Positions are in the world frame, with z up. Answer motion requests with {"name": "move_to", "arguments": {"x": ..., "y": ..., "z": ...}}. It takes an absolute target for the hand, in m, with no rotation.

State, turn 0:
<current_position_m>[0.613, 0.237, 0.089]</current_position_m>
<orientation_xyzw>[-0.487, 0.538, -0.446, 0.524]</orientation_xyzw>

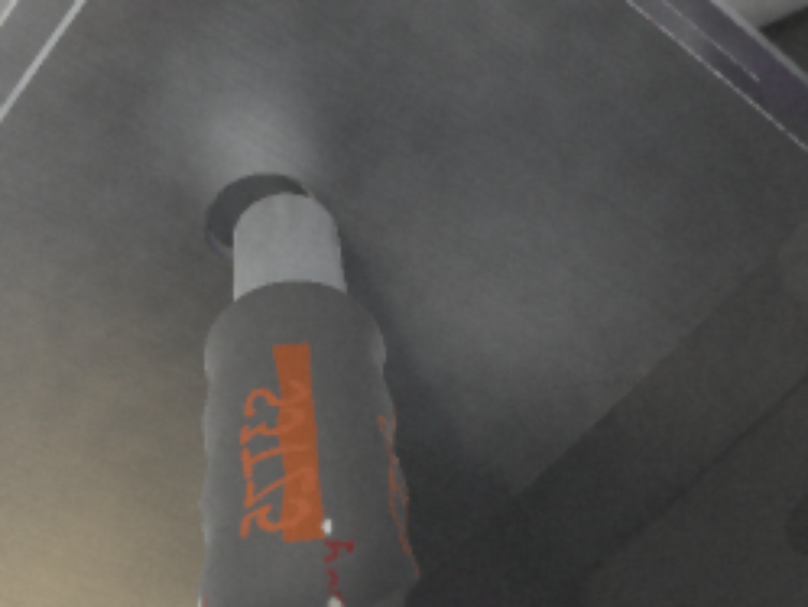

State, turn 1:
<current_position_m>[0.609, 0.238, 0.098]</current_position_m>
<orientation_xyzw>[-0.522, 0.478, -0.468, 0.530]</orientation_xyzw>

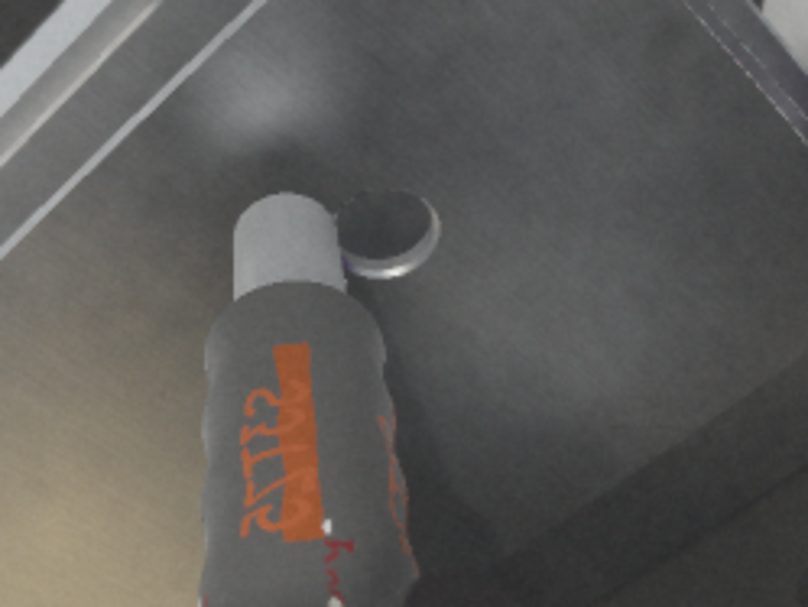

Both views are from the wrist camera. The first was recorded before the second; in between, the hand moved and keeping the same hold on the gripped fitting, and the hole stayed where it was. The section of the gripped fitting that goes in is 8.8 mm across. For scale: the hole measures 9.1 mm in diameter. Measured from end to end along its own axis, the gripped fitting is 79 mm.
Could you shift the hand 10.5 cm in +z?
{"name": "move_to", "arguments": {"x": 0.609, "y": 0.238, "z": 0.203}}
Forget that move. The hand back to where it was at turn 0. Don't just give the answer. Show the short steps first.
Now at [0.609, 0.238, 0.098]
Move by [0.004, -0.001, -0.009]
x: 0.609 + 0.004 = 0.613
y: 0.238 - 0.001 = 0.237
z: 0.098 - 0.009 = 0.089
Final answer: {"name": "move_to", "arguments": {"x": 0.613, "y": 0.237, "z": 0.089}}
